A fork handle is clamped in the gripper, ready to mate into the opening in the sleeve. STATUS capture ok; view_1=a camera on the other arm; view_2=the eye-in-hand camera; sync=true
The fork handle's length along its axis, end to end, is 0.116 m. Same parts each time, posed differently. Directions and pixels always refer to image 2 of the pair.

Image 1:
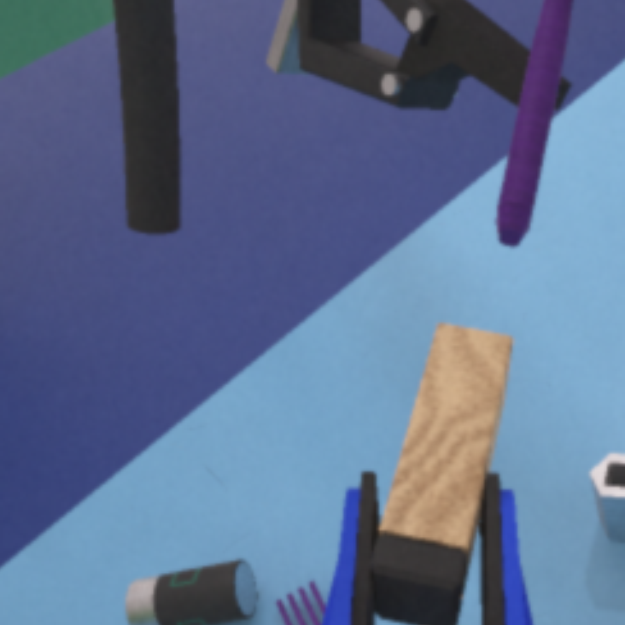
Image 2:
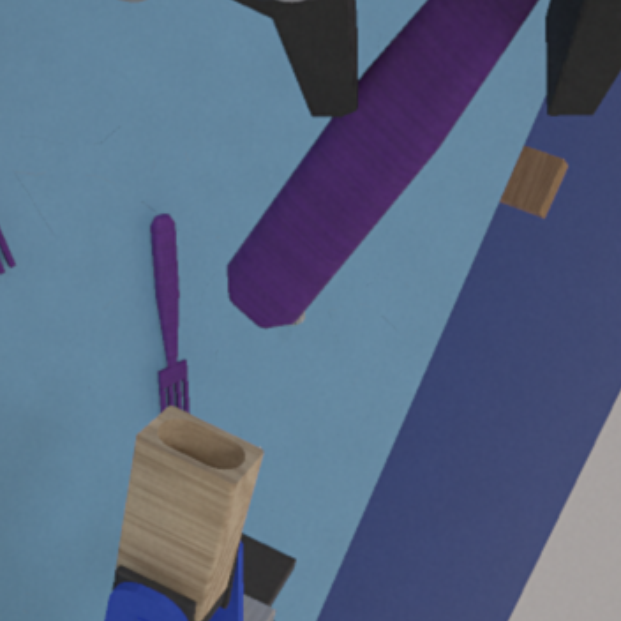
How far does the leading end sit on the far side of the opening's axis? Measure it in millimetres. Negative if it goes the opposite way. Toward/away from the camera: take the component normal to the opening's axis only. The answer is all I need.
0.4
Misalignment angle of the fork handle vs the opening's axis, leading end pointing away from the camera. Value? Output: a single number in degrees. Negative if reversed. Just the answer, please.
7

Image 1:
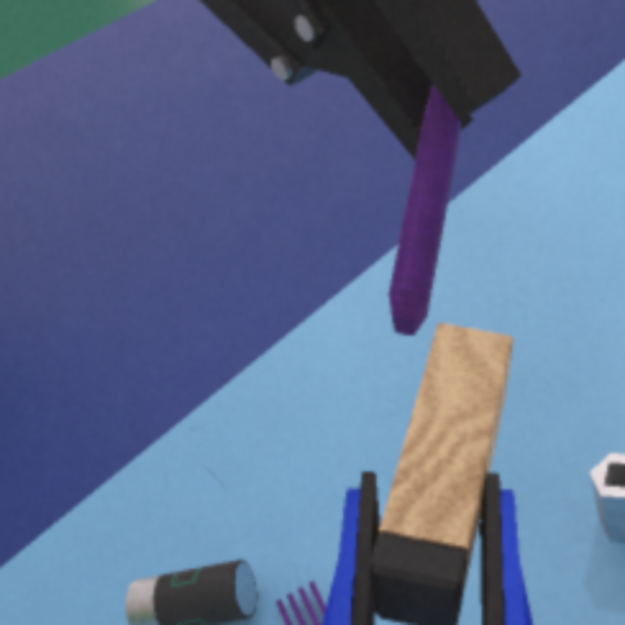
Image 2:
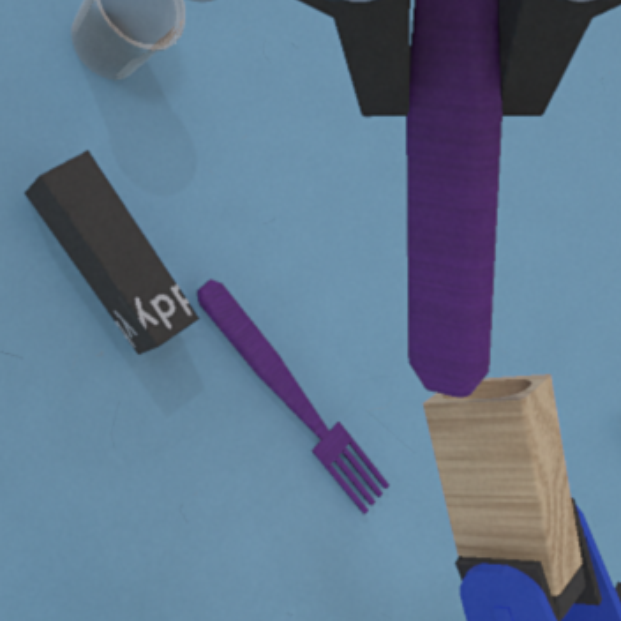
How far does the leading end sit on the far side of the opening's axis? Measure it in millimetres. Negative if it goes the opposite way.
-11.2
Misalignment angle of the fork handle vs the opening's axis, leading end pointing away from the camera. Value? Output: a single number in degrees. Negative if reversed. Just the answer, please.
11
